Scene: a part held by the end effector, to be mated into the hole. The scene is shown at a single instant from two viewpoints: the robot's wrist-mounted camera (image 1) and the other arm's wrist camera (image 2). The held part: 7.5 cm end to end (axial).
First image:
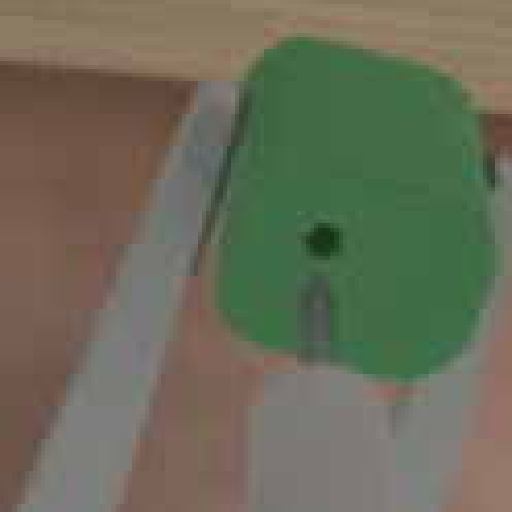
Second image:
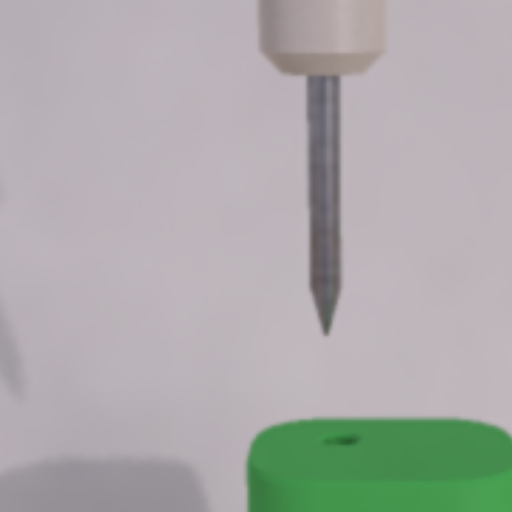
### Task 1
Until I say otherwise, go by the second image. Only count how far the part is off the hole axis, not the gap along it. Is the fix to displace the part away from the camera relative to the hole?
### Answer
No
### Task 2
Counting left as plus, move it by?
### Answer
-1 mm
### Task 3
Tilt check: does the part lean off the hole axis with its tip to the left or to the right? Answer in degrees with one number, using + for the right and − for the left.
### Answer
0
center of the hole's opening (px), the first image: [322, 242]
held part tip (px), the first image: [316, 273]
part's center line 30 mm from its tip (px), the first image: [319, 441]
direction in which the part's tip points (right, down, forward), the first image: [0.00, -0.61, 0.79]
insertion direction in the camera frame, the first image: [0.00, -0.61, 0.79]
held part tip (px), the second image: [326, 335]
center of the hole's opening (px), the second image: [339, 438]
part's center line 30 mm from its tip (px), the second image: [322, 17]
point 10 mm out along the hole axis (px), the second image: [338, 343]
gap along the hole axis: 10 mm
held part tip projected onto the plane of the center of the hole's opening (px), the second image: [327, 433]
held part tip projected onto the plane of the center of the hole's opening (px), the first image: [315, 224]
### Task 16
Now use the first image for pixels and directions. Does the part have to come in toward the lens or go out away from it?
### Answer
out
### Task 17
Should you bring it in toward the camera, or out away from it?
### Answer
Out away from it
